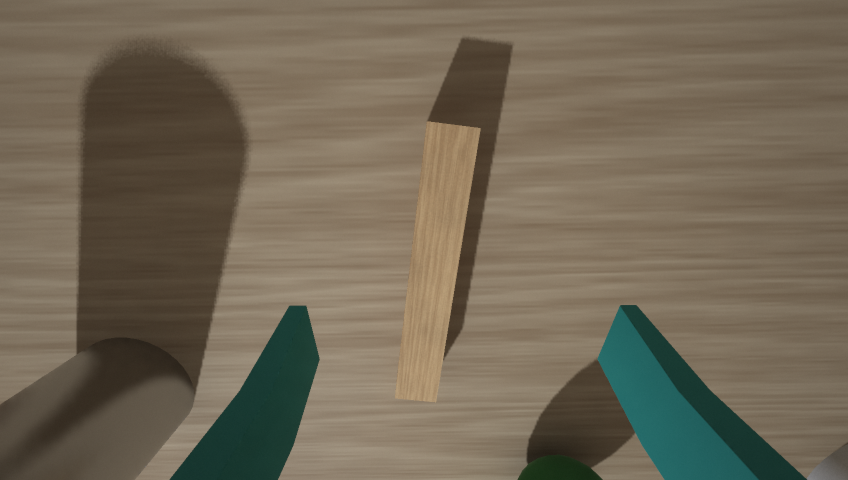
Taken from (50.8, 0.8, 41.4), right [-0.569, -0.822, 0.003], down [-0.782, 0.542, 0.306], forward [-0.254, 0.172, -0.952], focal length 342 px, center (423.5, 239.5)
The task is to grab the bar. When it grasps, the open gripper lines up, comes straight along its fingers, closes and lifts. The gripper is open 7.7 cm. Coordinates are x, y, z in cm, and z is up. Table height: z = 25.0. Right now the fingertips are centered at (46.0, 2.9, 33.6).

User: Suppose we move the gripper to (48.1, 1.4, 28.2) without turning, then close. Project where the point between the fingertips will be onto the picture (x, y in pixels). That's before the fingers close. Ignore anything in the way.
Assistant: (450, 198)

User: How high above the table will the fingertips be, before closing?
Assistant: 3.2 cm

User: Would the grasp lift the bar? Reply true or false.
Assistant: false
